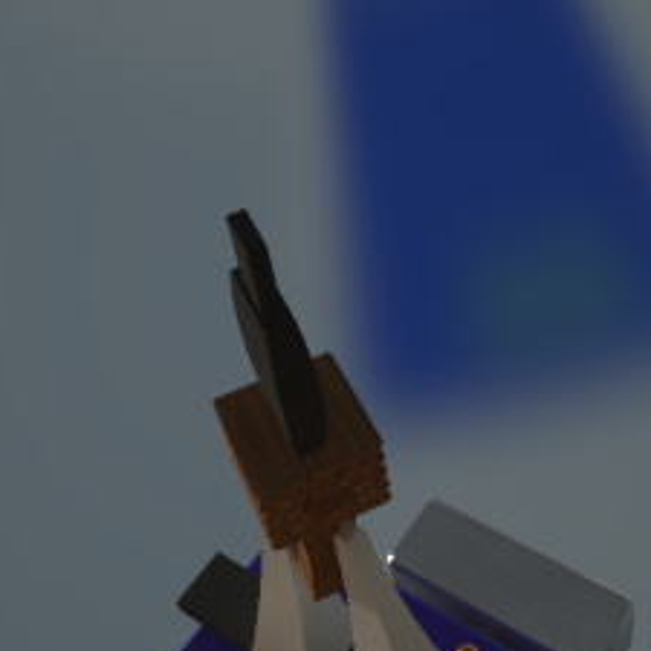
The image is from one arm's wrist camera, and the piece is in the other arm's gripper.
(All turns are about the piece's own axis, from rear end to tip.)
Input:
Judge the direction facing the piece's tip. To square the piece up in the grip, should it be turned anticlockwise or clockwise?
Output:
anticlockwise

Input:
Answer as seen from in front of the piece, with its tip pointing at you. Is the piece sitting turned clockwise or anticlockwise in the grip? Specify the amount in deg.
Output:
31° clockwise
